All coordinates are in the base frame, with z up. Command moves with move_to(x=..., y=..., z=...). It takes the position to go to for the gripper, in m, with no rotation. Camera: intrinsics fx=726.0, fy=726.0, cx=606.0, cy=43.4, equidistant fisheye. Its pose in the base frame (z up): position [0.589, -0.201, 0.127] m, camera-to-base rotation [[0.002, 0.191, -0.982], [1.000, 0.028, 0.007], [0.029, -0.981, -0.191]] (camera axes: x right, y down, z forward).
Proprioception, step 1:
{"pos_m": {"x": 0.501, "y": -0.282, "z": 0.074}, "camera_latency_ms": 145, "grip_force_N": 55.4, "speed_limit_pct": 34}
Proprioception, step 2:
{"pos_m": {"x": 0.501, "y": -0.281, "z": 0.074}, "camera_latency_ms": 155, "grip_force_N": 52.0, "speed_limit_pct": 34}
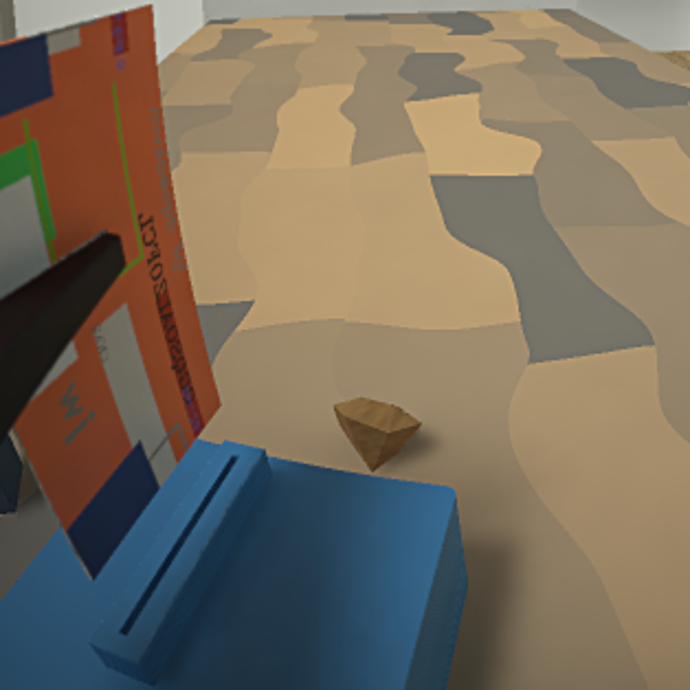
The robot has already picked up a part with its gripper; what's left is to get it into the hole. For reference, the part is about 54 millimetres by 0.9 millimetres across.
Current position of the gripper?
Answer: {"x": 0.501, "y": -0.281, "z": 0.074}

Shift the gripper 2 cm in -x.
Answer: move_to(x=0.481, y=-0.281, z=0.074)

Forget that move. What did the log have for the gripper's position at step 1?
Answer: {"x": 0.501, "y": -0.282, "z": 0.074}
